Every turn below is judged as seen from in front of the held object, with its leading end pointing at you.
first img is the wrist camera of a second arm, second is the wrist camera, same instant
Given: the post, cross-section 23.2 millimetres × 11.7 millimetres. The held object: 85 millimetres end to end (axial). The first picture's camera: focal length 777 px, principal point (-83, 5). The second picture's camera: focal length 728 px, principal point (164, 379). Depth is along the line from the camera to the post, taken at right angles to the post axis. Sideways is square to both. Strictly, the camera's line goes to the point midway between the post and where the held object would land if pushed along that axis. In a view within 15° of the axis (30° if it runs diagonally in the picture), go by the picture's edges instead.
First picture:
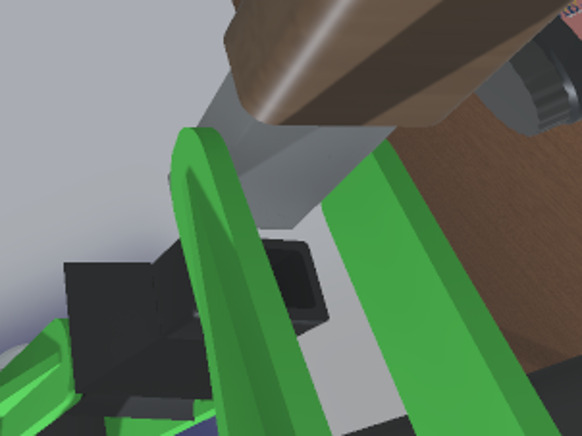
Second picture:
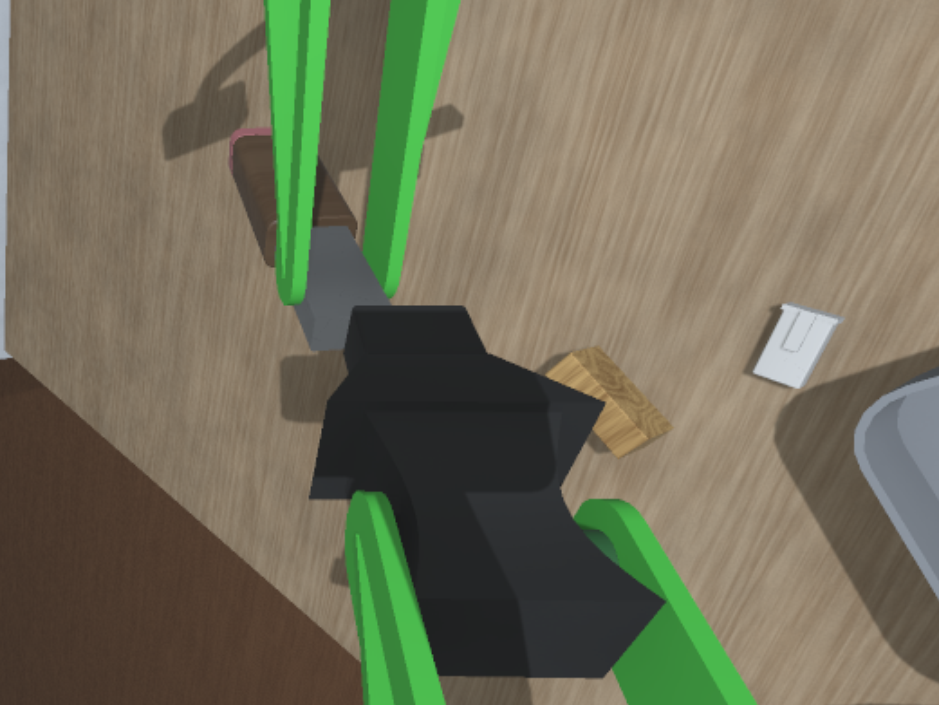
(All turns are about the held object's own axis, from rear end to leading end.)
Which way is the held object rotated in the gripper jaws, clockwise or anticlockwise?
clockwise
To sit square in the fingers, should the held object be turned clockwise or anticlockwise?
anticlockwise
